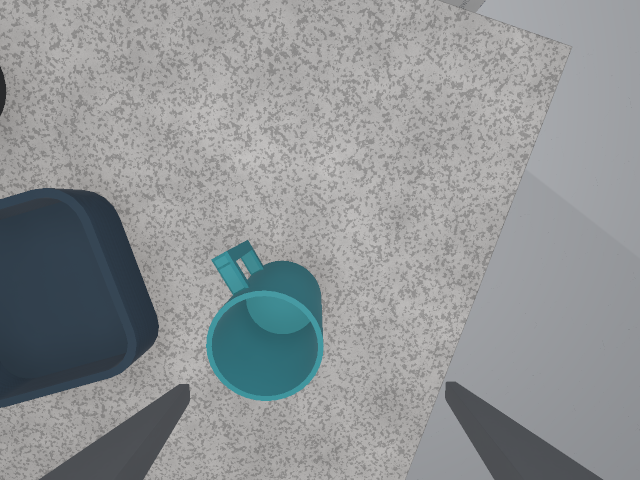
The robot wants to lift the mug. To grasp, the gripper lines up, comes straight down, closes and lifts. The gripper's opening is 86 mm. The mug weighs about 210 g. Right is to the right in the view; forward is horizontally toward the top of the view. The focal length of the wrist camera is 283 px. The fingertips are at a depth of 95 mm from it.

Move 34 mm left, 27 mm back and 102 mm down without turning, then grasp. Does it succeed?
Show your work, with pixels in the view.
Open fingertips: (209, 331) and (330, 330)
Their height above the table: 69 mm
Way in: clear.
The fingers overlap it by 22 mm from their tips.
Width at the pads: 73 mm
Once gripped, the pads press on it head-on.
Weight: about 210 g
Center of mass: (272, 308), 8 mm horizontally from the middle of where it's gripped
The pads can hold that.
Answer: Yes
